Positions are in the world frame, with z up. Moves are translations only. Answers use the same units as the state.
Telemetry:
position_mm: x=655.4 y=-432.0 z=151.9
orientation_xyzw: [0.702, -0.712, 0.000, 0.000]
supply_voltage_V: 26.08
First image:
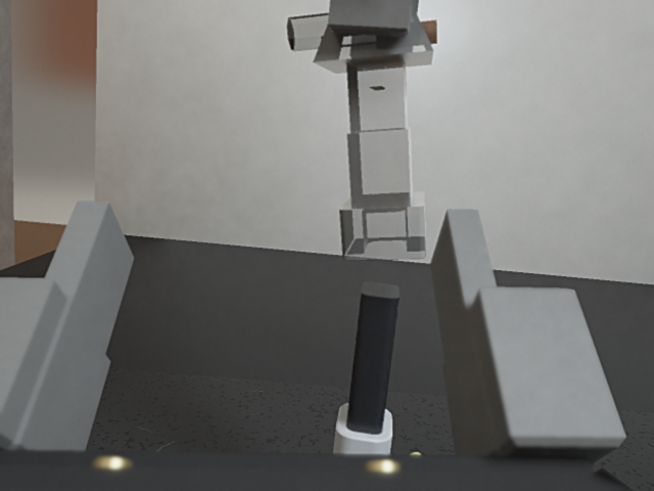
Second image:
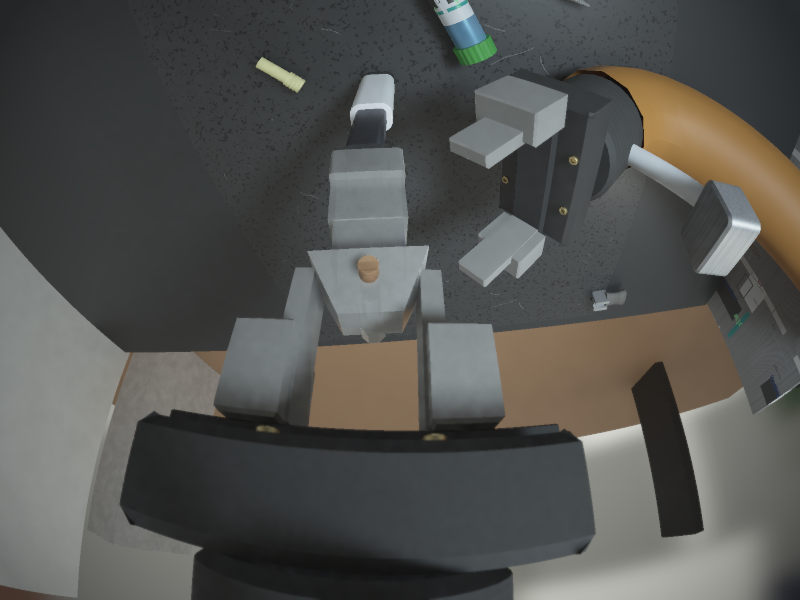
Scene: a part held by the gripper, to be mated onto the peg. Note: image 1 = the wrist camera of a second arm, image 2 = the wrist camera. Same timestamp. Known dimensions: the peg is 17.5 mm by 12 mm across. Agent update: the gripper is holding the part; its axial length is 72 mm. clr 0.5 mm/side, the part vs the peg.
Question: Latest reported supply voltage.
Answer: 26.08 V
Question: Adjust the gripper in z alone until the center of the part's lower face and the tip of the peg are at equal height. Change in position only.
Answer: x=0.0 y=0.0 z=-14.3
